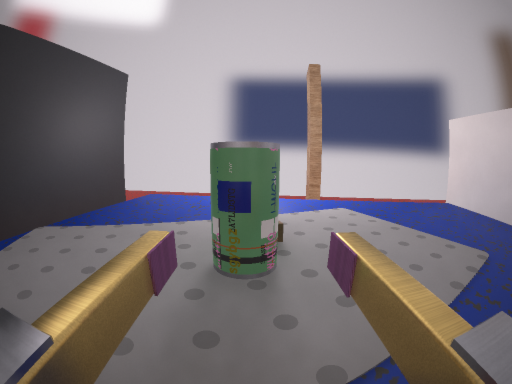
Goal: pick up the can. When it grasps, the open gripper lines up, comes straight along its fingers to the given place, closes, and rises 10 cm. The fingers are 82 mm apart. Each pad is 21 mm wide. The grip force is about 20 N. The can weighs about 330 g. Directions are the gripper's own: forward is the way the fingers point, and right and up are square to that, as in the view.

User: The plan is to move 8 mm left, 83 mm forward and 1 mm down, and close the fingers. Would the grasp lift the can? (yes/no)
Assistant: no

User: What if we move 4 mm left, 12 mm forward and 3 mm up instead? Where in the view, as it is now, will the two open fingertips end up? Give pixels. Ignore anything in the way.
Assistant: (175, 236) and (317, 237)

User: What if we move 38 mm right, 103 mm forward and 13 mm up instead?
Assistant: (249, 194) and (333, 195)

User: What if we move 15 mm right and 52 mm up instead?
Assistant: (199, 148) and (361, 152)

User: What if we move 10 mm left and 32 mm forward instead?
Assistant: (177, 230) and (300, 232)
